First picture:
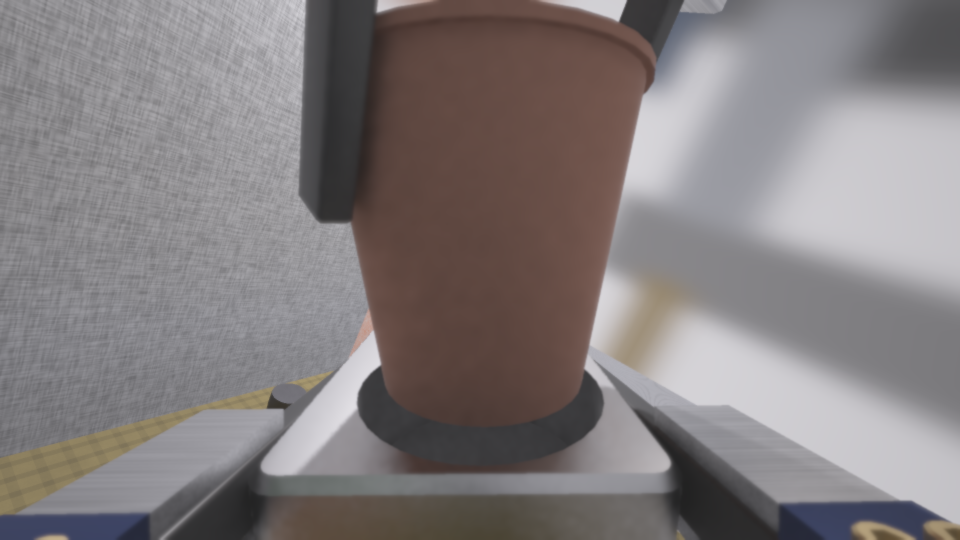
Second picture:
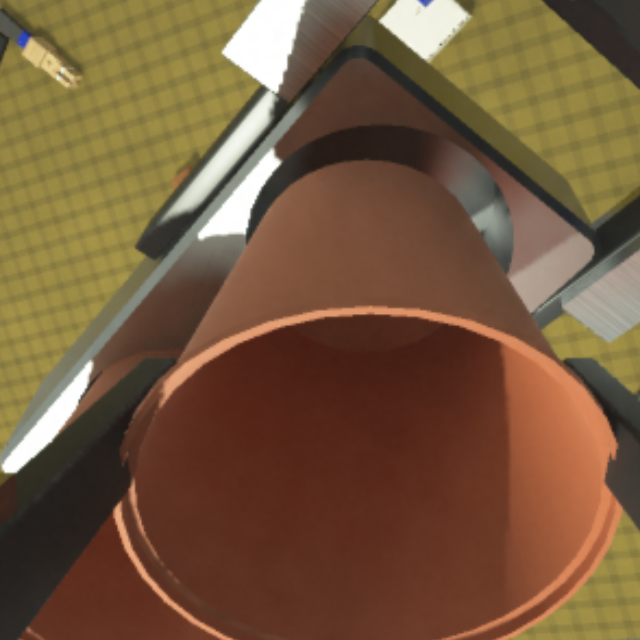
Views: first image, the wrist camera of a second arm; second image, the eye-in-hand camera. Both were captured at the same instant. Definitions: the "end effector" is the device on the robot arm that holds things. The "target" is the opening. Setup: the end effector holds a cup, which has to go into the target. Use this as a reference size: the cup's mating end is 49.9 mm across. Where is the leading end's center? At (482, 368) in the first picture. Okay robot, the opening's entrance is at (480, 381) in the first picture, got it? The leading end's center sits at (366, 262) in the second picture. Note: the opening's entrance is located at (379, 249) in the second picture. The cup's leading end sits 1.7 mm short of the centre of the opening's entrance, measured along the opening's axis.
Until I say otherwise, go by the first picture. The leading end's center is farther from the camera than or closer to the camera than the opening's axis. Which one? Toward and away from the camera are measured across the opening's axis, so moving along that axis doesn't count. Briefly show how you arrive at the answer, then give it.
The first picture: leading end at (482, 368), opening at (480, 381)
The second picture: leading end at (366, 262), opening at (379, 249)
Let g be the gap along the axis, d the offset away from the first picture's camera, and s the offset to the right in the first picture
s ≈ 0.6 mm
In the first picture it looks 3.2 mm out along the axis: 0.89 g + 0.46 d = 3.2
In the second picture it looks -3.0 mm across the axis (right is positive): -0.68 d - 0.73 s = -3.0
Solving: g = 1.6 mm, d = 3.8 mm
Final answer: Farther
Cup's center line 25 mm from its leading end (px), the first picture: (482, 275)
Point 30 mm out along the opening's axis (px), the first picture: (480, 265)
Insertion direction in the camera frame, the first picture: [0.00, 0.99, 0.17]
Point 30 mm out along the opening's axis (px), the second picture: (382, 331)
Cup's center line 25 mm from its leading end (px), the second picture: (367, 330)
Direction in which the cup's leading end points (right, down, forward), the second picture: [-0.02, -0.45, 0.89]
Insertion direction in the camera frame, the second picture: [-0.01, -0.45, 0.89]
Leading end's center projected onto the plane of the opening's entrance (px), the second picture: (366, 258)
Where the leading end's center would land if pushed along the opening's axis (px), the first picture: (482, 374)
